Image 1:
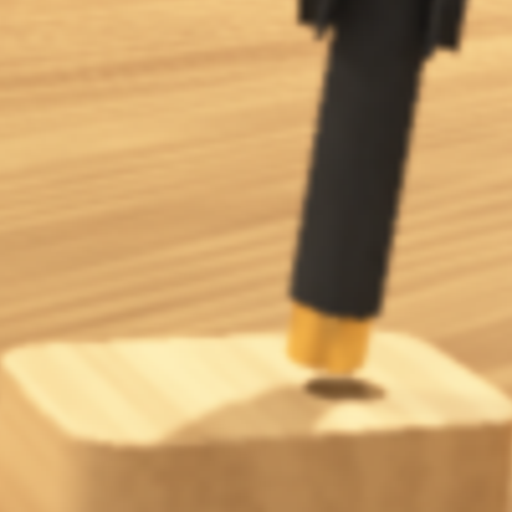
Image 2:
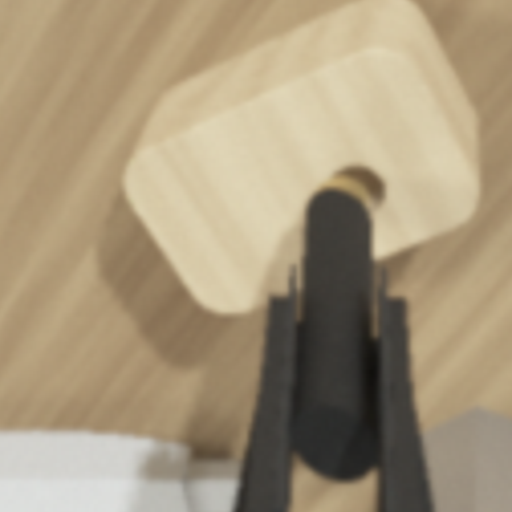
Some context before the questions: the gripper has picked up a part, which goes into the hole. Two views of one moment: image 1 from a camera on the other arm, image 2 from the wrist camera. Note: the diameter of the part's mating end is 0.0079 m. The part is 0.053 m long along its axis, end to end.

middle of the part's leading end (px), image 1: (324, 360)
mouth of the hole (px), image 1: (344, 389)
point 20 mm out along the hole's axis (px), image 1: (363, 189)
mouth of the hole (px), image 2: (356, 190)
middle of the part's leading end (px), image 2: (339, 200)
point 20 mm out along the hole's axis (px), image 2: (345, 267)
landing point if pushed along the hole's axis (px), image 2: (341, 191)
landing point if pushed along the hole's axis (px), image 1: (322, 387)
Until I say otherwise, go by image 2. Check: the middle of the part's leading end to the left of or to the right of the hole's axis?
left
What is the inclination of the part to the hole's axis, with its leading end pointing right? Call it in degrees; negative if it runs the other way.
-4
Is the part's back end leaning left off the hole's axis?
no
